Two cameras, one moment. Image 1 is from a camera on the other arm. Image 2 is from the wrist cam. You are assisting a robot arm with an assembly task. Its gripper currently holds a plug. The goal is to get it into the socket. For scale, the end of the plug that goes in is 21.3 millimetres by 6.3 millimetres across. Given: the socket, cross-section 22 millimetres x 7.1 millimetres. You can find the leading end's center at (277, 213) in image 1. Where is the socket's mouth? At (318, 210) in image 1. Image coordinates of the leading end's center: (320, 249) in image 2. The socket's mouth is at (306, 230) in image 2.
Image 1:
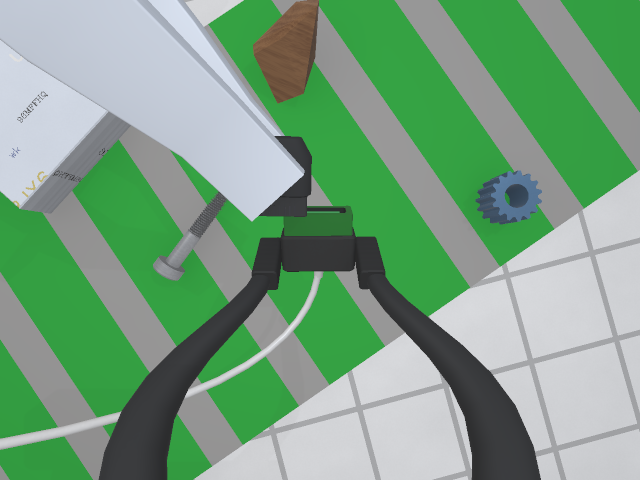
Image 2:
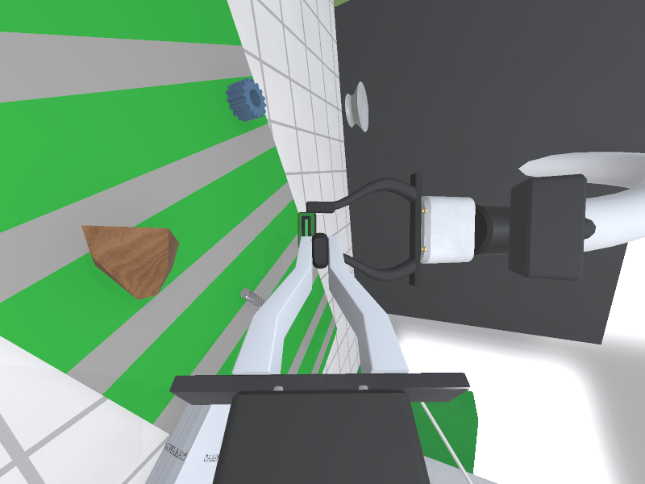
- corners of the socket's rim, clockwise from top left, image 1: (290, 207), (345, 207), (346, 212), (289, 213)
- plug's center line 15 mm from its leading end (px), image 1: (276, 172)
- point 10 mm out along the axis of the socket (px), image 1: (317, 185)
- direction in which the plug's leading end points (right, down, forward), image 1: [-0.03, 0.91, 0.40]
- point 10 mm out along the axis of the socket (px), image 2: (305, 230)
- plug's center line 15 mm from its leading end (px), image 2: (320, 250)
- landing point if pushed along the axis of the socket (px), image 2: (320, 249)
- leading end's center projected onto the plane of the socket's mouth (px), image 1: (278, 219)

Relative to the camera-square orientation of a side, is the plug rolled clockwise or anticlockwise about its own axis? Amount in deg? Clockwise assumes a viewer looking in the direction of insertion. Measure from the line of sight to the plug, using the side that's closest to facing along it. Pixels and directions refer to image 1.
clockwise, 5°

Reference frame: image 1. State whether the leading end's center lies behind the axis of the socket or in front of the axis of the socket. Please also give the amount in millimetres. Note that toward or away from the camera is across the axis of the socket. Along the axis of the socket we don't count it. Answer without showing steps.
in front, 9.8 mm

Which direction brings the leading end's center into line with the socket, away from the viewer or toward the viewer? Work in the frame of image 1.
away

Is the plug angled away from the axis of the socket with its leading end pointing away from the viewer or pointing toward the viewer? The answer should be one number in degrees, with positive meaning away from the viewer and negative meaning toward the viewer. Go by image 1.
0

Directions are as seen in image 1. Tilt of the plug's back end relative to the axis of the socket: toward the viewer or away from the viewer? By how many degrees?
0°

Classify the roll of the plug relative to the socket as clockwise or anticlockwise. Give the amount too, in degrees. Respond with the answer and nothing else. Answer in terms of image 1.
anticlockwise, 1°

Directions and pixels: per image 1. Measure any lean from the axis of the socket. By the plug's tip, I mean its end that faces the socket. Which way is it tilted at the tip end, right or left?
left

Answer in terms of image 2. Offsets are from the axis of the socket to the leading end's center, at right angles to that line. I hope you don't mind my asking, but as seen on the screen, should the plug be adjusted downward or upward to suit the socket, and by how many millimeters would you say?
Upward, 14.6 mm

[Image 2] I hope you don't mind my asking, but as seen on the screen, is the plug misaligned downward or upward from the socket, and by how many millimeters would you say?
Downward, 14.6 mm
